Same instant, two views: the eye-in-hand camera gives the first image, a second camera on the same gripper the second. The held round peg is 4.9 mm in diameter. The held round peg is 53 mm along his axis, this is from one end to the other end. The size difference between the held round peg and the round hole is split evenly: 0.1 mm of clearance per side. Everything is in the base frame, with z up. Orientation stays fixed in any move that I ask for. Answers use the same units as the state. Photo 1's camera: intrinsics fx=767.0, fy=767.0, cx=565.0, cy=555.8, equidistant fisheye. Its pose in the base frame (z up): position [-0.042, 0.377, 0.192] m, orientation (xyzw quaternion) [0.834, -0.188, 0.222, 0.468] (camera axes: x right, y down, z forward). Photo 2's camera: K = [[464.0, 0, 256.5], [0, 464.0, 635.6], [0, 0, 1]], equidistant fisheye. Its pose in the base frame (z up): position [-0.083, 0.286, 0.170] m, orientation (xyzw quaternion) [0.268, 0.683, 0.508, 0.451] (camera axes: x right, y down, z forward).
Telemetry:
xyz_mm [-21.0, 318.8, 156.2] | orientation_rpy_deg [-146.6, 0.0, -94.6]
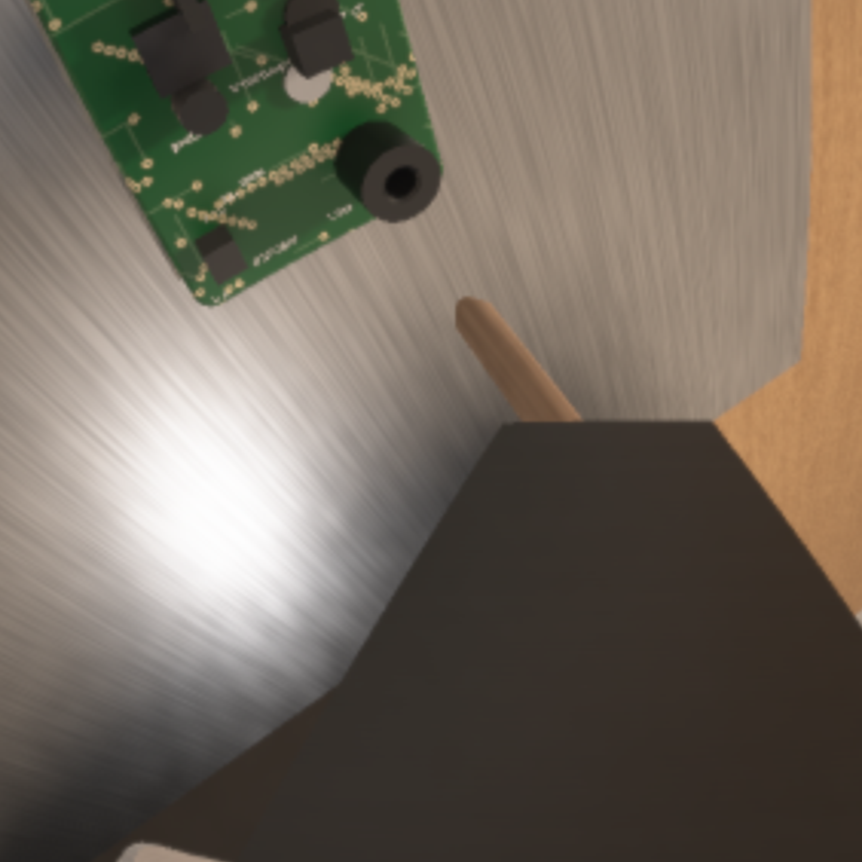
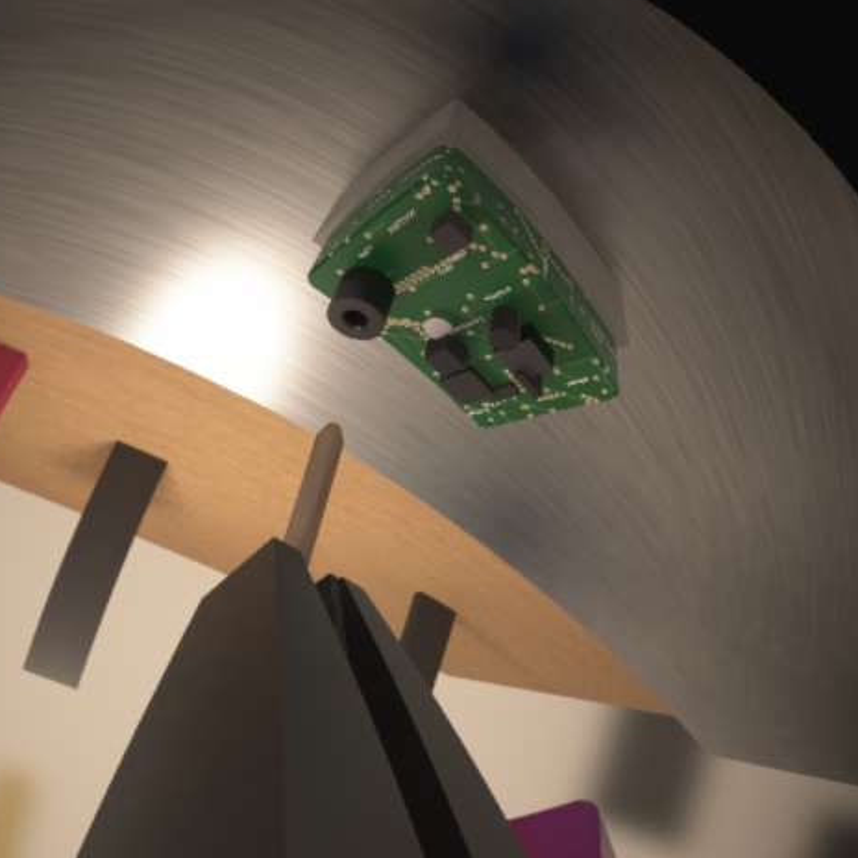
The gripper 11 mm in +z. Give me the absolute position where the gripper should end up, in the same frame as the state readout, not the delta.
[-21.0, 318.8, 167.2]
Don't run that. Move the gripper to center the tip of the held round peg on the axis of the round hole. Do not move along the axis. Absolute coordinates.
[-14.6, 318.0, 156.2]
